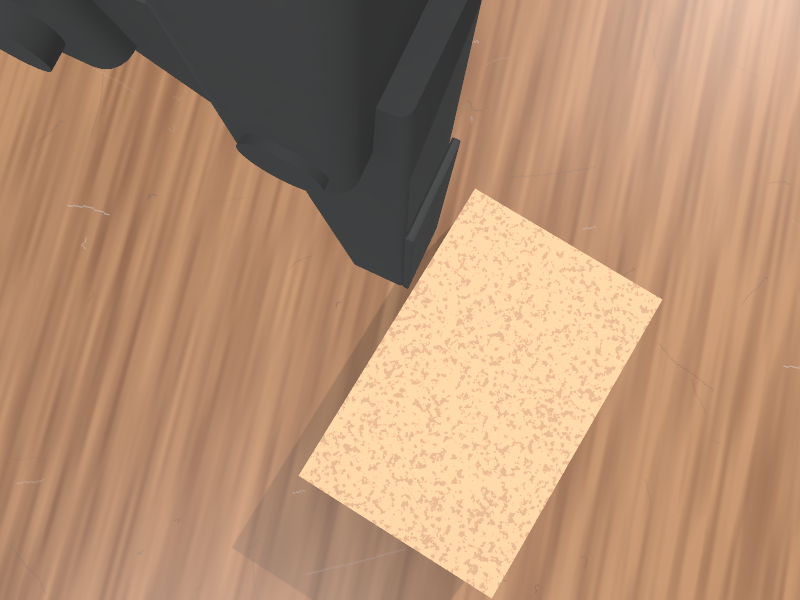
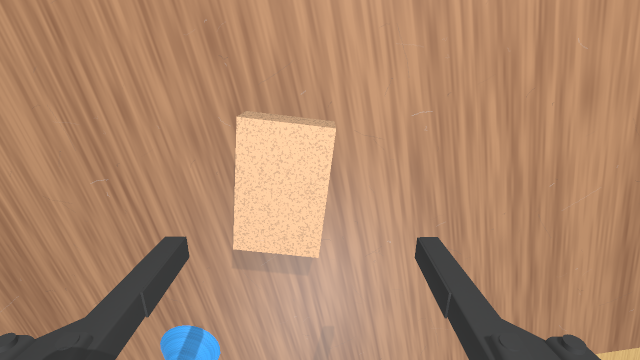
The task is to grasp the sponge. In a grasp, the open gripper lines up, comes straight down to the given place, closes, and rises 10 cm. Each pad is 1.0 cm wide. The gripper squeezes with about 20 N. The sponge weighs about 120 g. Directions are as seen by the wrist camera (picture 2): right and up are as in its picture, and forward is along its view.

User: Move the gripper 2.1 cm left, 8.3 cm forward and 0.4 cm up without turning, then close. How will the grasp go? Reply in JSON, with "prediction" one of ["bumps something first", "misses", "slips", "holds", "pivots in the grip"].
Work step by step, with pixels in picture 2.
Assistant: Open fingertips: (209, 214) and (346, 214)
Their height above the table: 3.1 cm
Way in: clear.
Between the pads: nothing. They close 0.4 cm short of it.
Answer: {"prediction": "misses"}
